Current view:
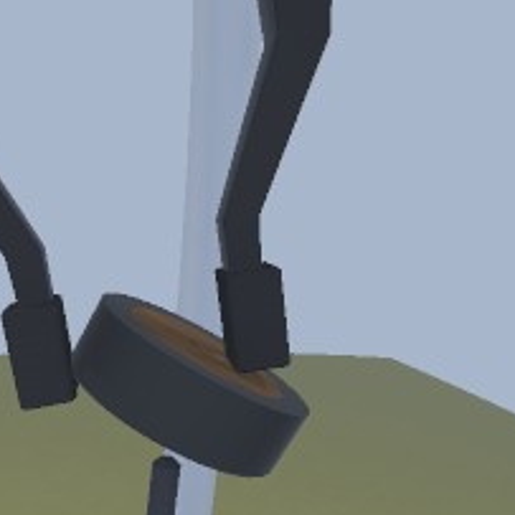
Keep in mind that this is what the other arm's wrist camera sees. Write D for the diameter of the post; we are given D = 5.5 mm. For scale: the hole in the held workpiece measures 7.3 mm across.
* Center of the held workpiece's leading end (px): [171, 412]
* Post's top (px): [167, 458]
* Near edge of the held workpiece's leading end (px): [167, 450]
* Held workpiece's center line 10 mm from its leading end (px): [198, 366]
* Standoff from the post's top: 8.6 mm
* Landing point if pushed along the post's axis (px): [166, 455]
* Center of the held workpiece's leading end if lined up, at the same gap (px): [172, 415]
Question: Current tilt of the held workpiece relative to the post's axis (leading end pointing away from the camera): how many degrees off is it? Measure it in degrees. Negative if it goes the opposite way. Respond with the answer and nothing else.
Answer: 0
